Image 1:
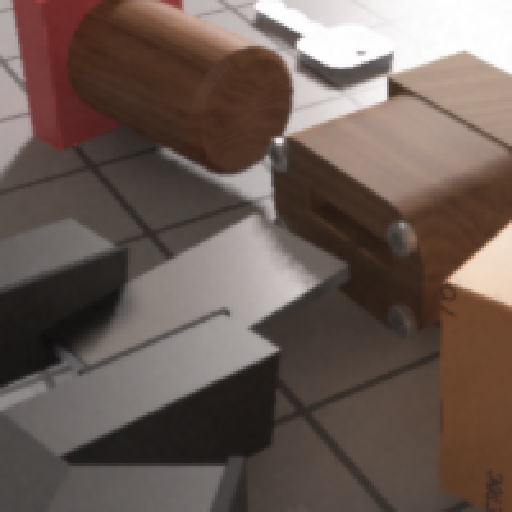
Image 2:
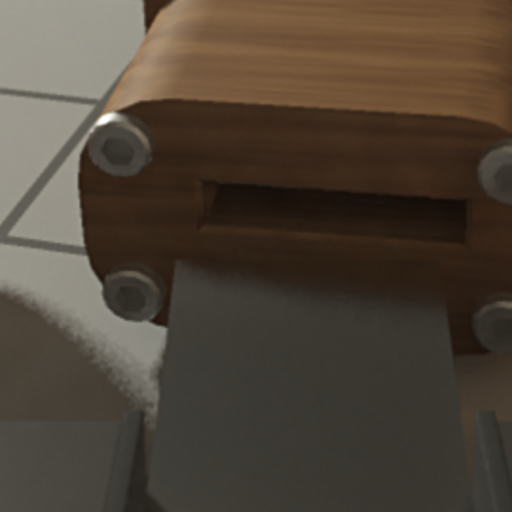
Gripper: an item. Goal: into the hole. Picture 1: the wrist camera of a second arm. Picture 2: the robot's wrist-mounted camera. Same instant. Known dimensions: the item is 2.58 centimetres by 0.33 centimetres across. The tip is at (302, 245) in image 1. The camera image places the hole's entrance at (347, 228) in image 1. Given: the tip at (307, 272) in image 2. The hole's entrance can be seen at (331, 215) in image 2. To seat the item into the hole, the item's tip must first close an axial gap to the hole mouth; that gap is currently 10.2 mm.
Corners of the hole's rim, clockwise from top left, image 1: (307, 188), (391, 247), (391, 271), (308, 211)
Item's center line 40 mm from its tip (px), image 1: (133, 344)
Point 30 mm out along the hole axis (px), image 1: (215, 284)
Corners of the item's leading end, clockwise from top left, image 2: (176, 259), (438, 259), (437, 286), (177, 286)
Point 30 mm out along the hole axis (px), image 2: (281, 406)
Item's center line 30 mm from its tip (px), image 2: (309, 496)
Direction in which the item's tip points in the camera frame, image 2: [0.00, -0.44, 0.90]
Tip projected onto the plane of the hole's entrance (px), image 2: (323, 215)
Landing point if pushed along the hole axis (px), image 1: (345, 227)

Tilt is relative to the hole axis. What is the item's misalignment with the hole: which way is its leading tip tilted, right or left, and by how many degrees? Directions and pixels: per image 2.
Left, 9 degrees

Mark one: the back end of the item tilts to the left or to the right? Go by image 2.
right

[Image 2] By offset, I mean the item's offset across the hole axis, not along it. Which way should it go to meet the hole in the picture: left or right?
Right

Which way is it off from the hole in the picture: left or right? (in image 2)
Left

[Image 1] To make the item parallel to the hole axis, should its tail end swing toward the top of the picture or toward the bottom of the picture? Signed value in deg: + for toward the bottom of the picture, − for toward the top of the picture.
-6

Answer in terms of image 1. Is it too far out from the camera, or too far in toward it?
Too far out from the camera, 0.8 mm.

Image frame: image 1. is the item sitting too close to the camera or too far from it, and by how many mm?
too far from the camera, 0.8 mm

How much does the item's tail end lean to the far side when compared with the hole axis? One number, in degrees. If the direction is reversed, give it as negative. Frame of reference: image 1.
-7

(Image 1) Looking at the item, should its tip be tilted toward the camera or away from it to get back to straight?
toward
